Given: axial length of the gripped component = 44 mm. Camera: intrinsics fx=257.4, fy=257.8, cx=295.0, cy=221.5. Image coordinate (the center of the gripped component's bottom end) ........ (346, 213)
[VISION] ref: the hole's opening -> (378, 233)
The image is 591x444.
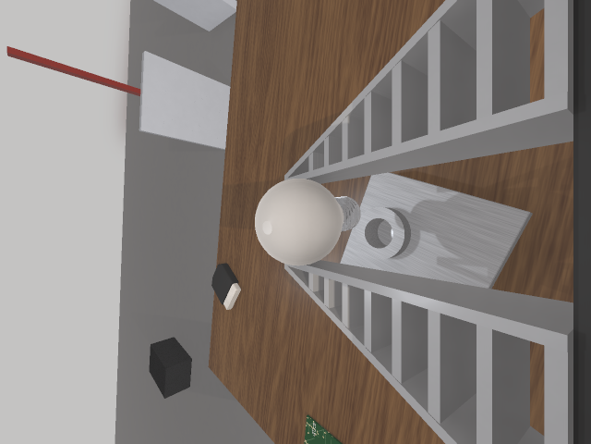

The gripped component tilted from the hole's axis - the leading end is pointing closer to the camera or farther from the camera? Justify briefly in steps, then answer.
Leading end at (346, 213)
30 mm back along its center line: (299, 221)
If it were straight, that would be at (295, 211)
The difference has a component of 3.9 px closer to the camera
At about 2.21 px/mm, that's 3.9 / 2.21 = 1.8 mm
Its tail end leans asin(1.8 / 30) = 3° that way, so its leading end points farther from the camera
Answer: Farther

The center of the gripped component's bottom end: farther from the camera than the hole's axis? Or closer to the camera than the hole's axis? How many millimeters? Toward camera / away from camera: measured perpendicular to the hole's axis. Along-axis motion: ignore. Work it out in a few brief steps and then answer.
Leading end at (346, 213), hole at (378, 233)
Gap along the axis ≈ 26.7 mm
Pushed straight in, it lands at (376, 214)
Its miss has a component of 1.0 px farther from the camera
Scale that way ≈ 1.93 px/mm
Offset = 1.0 / 1.93 = 0.5 mm
Answer: 0.5 mm farther

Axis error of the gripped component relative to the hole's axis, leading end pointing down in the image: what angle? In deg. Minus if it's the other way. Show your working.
Leading end at (346, 213)
30 mm back along its center line: (299, 221)
If it were straight, that would be at (295, 211)
The difference has a component of 10.7 px down in the image
At about 3.07 px/mm, that's 10.7 / 3.07 = 3.5 mm
Its tail end leans asin(3.5 / 30) = 7° that way, so its leading end points up in the image
Answer: -7
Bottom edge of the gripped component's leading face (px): (347, 229)
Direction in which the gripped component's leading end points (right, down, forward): [0.65, -0.12, 0.75]
